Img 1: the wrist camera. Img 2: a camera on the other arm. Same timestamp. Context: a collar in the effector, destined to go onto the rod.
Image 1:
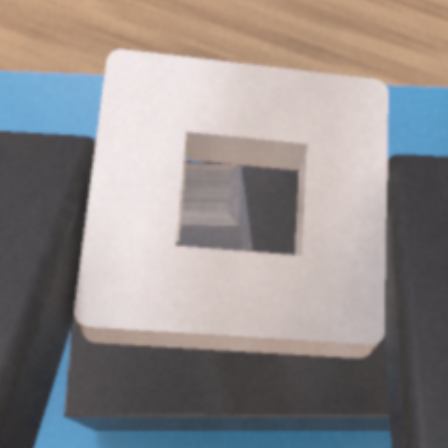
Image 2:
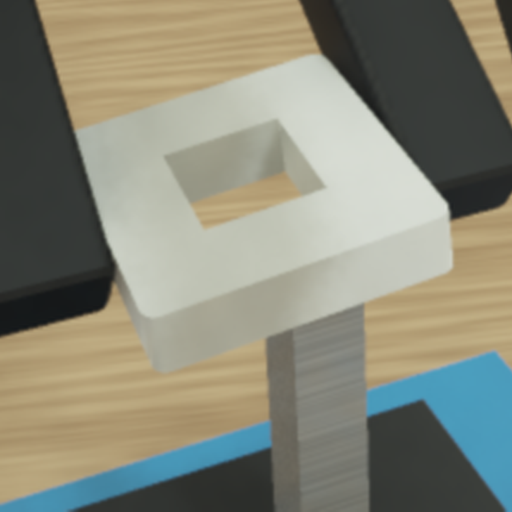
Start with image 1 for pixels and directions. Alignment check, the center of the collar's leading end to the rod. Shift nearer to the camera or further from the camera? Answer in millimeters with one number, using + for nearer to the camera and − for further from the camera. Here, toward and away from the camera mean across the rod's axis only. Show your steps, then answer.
Image 1: leading end at (239, 217), rod at (206, 190)
Image 2: leading end at (251, 226), rod at (311, 279)
Let g be the gap along the axis, d the offset away from image 1's camera, and s the offset to the right in image 1
s ≈ 2.6 mm
In image 1 it looks -3.2 mm out along the axis: 0.36 g + 0.93 d - 0.04 s = -3.2
In image 2 it looks 4.4 mm out along the axis: 0.78 g - 0.5 d - 0.37 s = 4.4
Solving: g = 3.8 mm, d = -4.8 mm
Answer: -4.8

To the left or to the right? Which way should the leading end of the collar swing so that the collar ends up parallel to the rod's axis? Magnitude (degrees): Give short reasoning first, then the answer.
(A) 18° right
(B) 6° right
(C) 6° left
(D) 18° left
Leading end at (239, 217)
10 mm back along its center line: (246, 175)
If it were straight, that would be at (233, 178)
The difference has a component of 13.3 px to the right
At about 11.98 px/mm, that's 13.3 / 11.98 = 1.1 mm
Its top leans asin(1.1 / 10) = 6° that way, so its leading end points to the left
Answer: B

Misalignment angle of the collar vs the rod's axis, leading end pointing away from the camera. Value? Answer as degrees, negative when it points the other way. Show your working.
Leading end at (239, 217)
10 mm back along its center line: (246, 175)
If it were straight, that would be at (233, 178)
The difference has a component of 1.4 px further from the camera
At about 11.14 px/mm, that's 1.4 / 11.14 = 0.1 mm
Its top leans asin(0.1 / 10) = 1° that way, so its leading end points nearer to the camera
Answer: -1

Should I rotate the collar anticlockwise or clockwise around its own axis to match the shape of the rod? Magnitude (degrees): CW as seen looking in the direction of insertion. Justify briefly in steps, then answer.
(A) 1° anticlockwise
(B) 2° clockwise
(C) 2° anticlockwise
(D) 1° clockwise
Across its leading end, its midline runs from (98, 205) to (373, 228)
Matched to the rod, that would run from (97, 209) to (373, 225)
So it's rolled about 2° clockwise
Answer: C

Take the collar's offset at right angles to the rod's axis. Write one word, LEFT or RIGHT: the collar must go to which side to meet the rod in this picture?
LEFT

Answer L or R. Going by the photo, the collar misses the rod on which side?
R
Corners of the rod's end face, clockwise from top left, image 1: (184, 169), (229, 170), (227, 212), (182, 211)
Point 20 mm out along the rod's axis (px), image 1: (183, 100)
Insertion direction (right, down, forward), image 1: [-0.09, 0.28, 0.96]
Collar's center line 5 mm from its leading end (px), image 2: (244, 180)
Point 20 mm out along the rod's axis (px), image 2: (303, 76)
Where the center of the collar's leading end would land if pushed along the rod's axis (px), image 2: (253, 262)
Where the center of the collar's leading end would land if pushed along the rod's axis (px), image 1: (241, 229)

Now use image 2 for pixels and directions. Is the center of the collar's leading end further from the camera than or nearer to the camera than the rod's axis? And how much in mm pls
Further, 2.4 mm
